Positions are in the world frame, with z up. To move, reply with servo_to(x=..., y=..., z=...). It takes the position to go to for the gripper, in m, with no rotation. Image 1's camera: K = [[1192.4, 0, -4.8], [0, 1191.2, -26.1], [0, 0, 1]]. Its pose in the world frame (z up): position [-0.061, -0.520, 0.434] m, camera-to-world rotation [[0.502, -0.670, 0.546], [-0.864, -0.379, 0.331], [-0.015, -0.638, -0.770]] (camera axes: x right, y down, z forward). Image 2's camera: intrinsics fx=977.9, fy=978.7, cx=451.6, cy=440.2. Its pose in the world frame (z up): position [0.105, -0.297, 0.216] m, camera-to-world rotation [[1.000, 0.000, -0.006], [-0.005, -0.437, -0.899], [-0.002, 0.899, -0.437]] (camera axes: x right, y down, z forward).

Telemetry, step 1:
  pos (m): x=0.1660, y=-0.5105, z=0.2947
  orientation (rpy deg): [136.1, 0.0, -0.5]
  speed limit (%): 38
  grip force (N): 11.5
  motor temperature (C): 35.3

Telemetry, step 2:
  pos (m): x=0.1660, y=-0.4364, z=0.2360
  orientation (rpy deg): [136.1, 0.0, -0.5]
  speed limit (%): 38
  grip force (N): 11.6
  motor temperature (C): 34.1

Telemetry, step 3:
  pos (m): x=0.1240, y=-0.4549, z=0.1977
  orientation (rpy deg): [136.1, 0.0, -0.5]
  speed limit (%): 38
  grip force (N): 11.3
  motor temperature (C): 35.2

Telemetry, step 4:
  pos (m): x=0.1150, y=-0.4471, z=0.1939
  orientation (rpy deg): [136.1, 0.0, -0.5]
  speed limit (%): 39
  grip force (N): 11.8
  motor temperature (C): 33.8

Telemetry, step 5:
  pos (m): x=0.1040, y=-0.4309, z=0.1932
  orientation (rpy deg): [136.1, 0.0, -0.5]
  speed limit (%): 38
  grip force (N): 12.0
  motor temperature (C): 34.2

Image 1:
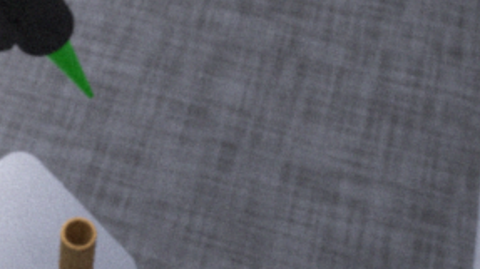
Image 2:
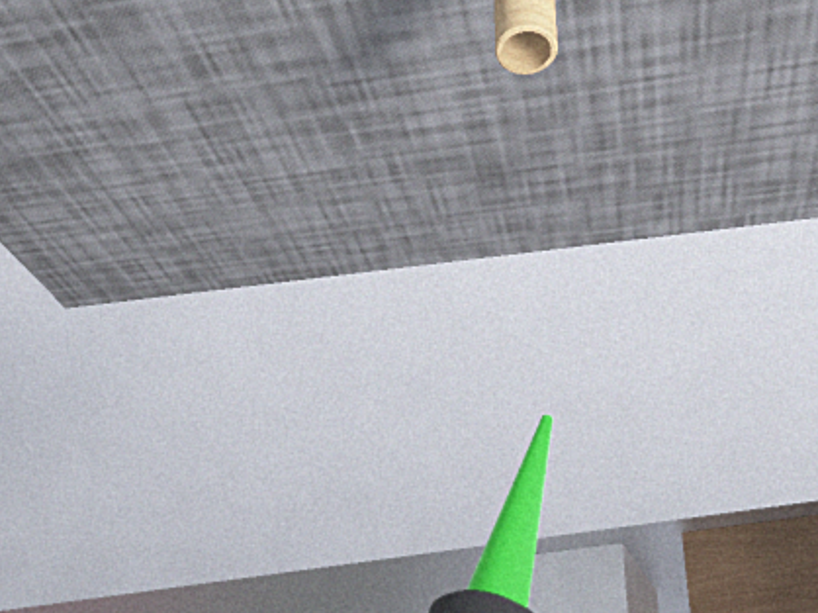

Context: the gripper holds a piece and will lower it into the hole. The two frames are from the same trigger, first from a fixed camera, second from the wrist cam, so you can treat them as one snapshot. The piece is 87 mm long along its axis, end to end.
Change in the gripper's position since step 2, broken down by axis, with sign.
x=-0.0620, y=0.0055, z=-0.0428

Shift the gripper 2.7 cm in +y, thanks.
servo_to(x=0.1040, y=-0.4039, z=0.1932)

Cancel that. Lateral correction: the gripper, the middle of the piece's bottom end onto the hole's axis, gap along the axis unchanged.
servo_to(x=0.1032, y=-0.4311, z=0.1932)
